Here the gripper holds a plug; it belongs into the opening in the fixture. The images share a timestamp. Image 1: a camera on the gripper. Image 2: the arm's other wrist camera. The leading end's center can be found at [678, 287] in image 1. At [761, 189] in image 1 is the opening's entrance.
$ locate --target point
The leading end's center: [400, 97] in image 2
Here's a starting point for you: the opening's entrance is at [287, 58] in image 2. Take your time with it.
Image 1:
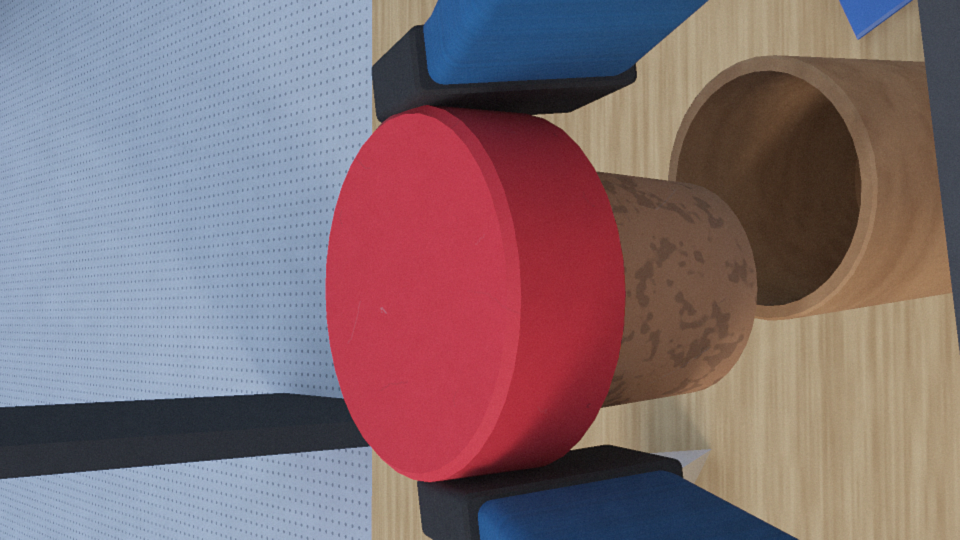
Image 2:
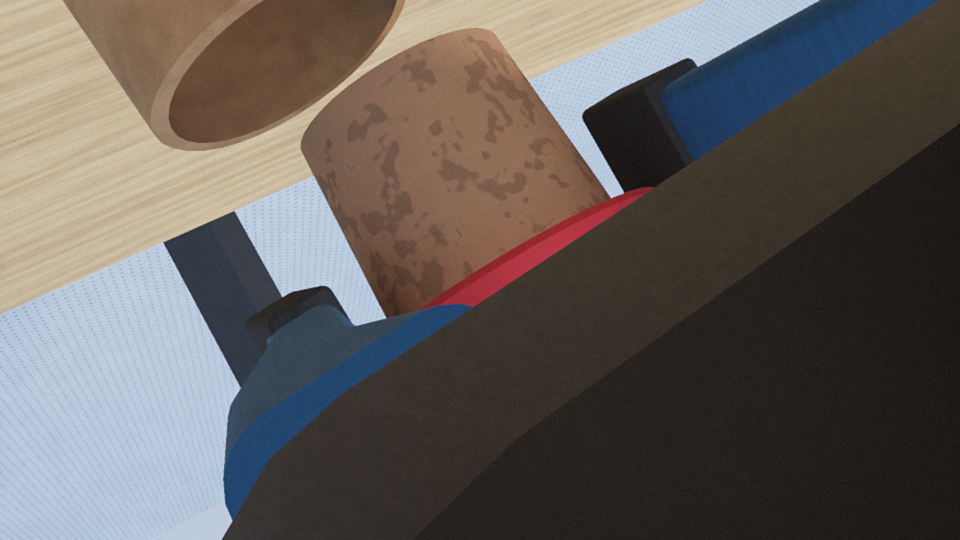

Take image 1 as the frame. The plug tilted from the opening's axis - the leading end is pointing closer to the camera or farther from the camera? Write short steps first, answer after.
Leading end at [678, 287]
30 mm back along its center line: [493, 291]
If it were straight, that would be at [500, 310]
The difference has a component of 5.6 px farther from the camera
At about 4.99 px/mm, that's 5.6 / 4.99 = 1.1 mm
Its back end leans asin(1.1 / 30) = 2° that way, so its leading end points closer to the camera
Final answer: Closer
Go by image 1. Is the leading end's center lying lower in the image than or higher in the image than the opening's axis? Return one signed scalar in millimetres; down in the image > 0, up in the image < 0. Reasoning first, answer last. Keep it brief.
Leading end at [678, 287], opening at [761, 189]
Gap along the axis ≈ 7.5 mm
Pushed straight in, it lands at [716, 283]
Its miss has a component of 88.9 px down in the image
Scale that way ≈ 7.42 px/mm
Offset = 88.9 / 7.42 = 12.0 mm
Final answer: 12.0
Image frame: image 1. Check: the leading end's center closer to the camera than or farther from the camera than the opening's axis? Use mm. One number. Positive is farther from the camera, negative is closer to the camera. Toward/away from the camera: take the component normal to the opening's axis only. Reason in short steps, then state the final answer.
Image 1: leading end at [678, 287], opening at [761, 189]
Image 2: leading end at [400, 97], opening at [287, 58]
Let g be the gap along the axis, d the offset away from image 1's camera, and s the offset downward in image 1
s ≈ 12.0 mm
In image 1 it looks 11.4 mm out along the axis: 0.65 g + 0.76 d - 0.05 s = 11.4
In image 2 it looks 11.8 mm out along the axis: 0.92 g + 0.38 d + 0.12 s = 11.8
Solving: g = 7.3 mm, d = 9.5 mm
Final answer: 9.5
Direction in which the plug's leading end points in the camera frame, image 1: [0.83, -0.01, 0.55]
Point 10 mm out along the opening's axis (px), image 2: [335, 125]
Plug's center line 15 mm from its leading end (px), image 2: [461, 197]
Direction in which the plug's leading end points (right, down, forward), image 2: [-0.51, -0.85, 0.15]
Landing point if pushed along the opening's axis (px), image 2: [366, 51]
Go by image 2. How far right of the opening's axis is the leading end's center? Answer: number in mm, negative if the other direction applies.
8.2
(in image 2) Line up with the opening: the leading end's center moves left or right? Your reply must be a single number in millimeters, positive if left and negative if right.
8.2
